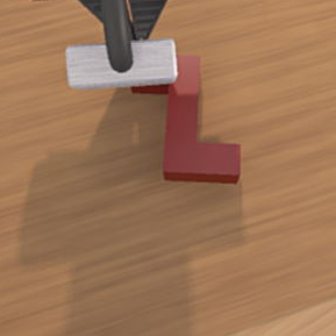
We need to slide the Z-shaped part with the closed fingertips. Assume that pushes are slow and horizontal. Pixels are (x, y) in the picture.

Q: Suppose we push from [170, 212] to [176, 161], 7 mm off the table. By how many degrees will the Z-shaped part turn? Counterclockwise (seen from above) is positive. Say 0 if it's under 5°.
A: 0

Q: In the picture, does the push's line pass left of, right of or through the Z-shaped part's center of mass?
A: Through it

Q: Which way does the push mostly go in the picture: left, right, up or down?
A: up
